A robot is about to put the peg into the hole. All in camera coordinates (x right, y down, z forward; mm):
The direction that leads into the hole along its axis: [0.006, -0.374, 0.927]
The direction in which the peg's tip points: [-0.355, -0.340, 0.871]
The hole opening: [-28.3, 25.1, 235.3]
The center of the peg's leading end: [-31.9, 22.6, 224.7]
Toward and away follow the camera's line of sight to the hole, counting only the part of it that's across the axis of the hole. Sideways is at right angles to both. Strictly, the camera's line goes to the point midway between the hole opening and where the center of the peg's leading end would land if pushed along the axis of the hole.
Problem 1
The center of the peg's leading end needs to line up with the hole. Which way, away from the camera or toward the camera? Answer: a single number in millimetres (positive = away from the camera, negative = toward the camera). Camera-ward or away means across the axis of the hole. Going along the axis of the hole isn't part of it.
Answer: 5.1

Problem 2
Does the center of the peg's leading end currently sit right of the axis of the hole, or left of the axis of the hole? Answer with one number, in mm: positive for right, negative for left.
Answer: -5.1

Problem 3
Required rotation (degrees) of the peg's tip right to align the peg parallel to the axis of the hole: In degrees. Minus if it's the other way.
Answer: 20

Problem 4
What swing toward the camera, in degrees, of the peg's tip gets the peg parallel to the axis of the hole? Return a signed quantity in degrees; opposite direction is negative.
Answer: 7
